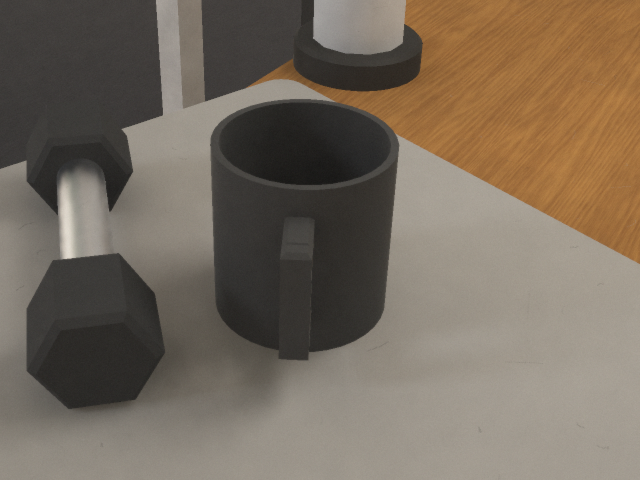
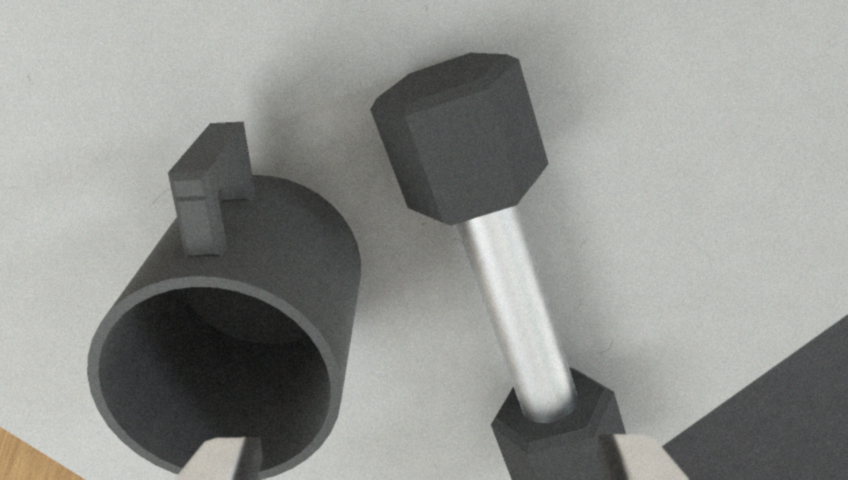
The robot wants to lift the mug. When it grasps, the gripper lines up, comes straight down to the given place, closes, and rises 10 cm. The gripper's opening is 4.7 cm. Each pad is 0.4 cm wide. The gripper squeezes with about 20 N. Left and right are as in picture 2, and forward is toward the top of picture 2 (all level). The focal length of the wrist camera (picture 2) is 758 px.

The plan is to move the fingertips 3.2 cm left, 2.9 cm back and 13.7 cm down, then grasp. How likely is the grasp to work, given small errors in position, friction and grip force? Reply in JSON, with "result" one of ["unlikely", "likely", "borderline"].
{"result": "unlikely"}

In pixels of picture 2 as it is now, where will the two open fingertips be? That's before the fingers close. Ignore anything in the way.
(252, 225) and (399, 224)

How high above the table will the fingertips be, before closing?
5.9 cm

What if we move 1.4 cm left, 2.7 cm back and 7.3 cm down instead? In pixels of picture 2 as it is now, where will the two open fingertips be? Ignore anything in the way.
(272, 328) and (465, 326)

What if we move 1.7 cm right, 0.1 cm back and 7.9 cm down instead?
(401, 219) and (601, 217)

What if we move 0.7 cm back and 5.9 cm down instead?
(317, 288) and (537, 286)
